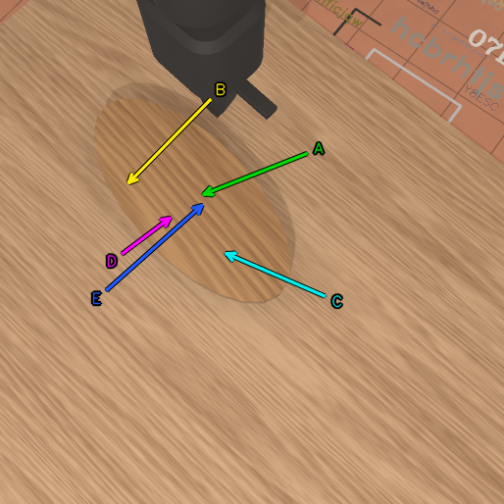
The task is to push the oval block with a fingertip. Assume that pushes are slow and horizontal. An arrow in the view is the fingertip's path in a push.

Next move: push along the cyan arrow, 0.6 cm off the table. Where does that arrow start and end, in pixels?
From (324, 295) to (226, 253)

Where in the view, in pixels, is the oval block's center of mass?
(190, 197)

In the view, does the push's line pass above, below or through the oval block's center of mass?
Below it

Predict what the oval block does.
It slides, and turns clockwise by about 10° (seen from above).
